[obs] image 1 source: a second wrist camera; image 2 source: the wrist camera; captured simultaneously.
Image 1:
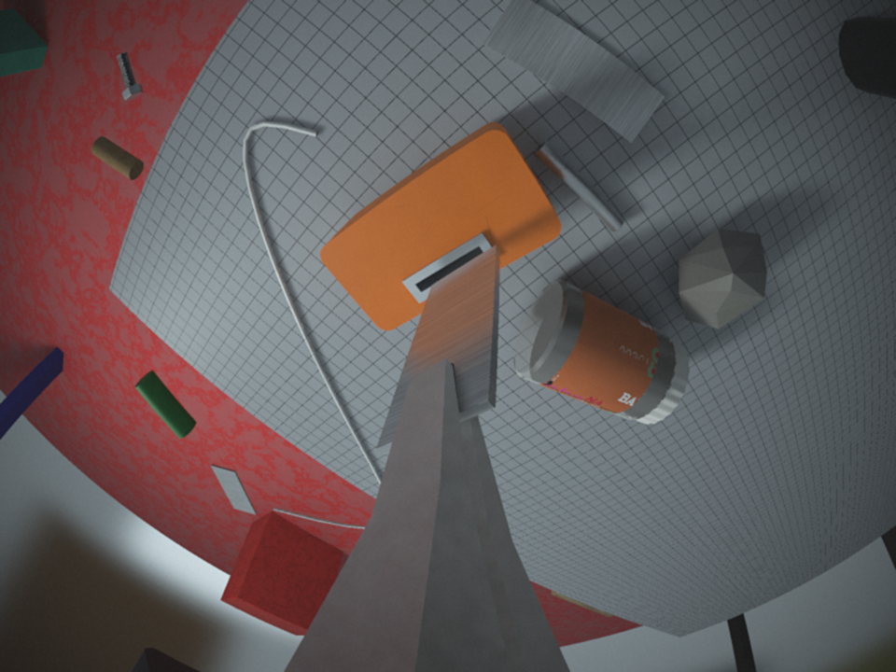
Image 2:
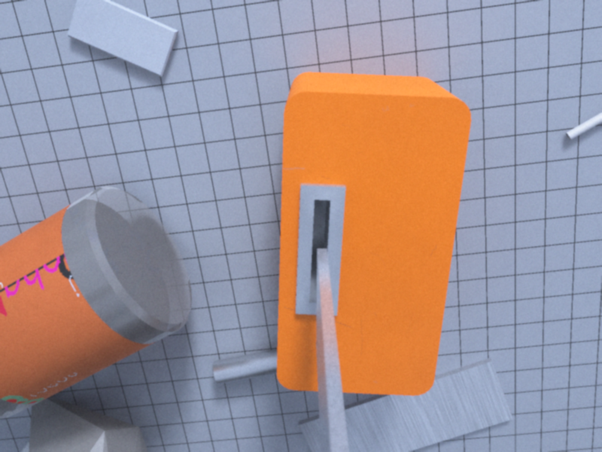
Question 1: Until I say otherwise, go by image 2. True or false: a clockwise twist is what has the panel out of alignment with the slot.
False
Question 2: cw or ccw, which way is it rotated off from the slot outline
ccw
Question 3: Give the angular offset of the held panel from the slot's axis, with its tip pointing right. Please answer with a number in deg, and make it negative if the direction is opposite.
-1
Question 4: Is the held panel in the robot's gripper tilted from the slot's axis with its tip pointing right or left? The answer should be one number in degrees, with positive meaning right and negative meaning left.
-1
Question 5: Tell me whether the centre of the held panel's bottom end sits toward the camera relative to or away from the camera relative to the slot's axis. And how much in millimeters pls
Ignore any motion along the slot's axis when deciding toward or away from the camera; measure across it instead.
Away, 9.8 mm
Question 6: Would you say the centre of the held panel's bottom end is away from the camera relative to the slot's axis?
Yes
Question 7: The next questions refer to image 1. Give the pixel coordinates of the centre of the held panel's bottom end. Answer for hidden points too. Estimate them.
(465, 267)
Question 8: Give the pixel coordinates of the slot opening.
(449, 269)
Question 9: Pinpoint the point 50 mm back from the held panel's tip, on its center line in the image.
(451, 334)
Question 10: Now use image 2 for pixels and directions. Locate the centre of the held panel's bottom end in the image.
(321, 299)
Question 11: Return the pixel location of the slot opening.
(319, 253)
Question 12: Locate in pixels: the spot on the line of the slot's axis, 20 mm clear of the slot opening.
(320, 282)
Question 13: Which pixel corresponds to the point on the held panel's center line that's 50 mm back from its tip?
(328, 408)
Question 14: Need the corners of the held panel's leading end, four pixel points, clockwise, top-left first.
(317, 248), (326, 248), (325, 346), (316, 346)
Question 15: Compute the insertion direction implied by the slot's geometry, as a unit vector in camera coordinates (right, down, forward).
[0.02, -0.36, 0.93]
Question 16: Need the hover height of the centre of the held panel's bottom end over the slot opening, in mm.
11.2 mm
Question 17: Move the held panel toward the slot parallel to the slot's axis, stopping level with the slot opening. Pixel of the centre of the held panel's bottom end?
(321, 282)
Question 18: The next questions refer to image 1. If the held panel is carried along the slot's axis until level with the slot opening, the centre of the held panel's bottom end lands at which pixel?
(466, 257)
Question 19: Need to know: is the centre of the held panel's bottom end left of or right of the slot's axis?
Right
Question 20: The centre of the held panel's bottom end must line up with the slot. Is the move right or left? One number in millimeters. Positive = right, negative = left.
-6.4
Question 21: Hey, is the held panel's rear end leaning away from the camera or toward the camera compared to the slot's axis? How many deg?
0 degrees
